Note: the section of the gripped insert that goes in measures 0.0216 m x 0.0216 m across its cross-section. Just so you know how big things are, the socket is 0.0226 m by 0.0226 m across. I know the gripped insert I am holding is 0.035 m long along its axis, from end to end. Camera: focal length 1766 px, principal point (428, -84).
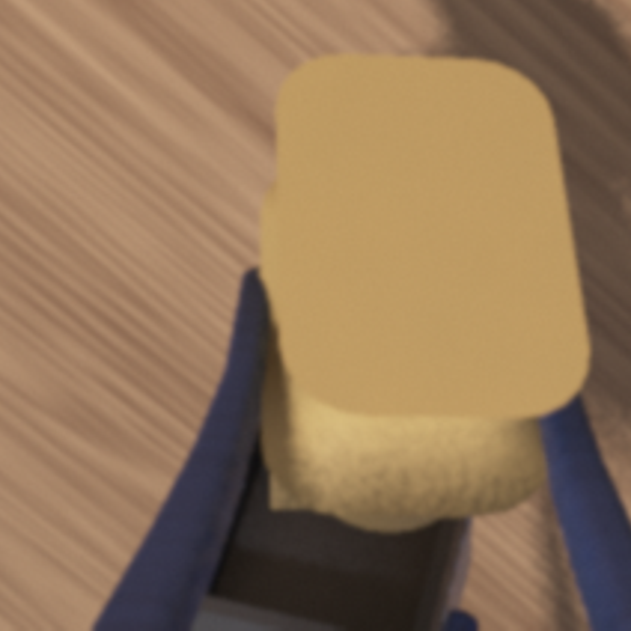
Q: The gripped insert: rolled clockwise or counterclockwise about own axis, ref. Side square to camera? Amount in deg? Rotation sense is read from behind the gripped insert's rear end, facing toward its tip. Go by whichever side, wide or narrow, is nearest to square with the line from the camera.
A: 16 degrees counterclockwise

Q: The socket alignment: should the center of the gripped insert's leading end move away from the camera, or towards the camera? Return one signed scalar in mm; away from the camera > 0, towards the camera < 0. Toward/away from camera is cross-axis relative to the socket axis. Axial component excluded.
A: 0

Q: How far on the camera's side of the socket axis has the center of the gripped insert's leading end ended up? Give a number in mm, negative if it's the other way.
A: 0

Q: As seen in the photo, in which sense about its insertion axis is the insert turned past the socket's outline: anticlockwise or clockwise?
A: anticlockwise

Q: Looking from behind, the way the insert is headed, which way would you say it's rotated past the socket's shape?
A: Counterclockwise.

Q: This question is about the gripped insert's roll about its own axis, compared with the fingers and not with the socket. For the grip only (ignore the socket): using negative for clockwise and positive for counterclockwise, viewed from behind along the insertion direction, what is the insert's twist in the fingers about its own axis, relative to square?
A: 5°

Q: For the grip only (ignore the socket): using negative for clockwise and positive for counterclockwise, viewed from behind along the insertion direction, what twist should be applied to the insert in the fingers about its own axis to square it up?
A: -5°

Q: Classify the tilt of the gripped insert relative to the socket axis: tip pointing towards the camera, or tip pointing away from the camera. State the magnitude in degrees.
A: 3 degrees away

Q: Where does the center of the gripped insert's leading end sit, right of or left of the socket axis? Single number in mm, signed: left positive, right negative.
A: -5

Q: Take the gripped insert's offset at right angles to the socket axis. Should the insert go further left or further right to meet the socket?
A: left

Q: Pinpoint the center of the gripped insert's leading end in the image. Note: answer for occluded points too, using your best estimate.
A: (373, 428)

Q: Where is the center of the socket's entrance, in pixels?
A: (333, 521)

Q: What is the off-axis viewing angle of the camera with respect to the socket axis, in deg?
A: 30

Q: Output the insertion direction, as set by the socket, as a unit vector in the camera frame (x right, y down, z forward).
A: [0.00, 0.75, 0.66]

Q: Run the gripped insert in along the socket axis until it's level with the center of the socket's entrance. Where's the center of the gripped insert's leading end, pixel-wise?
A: (376, 515)
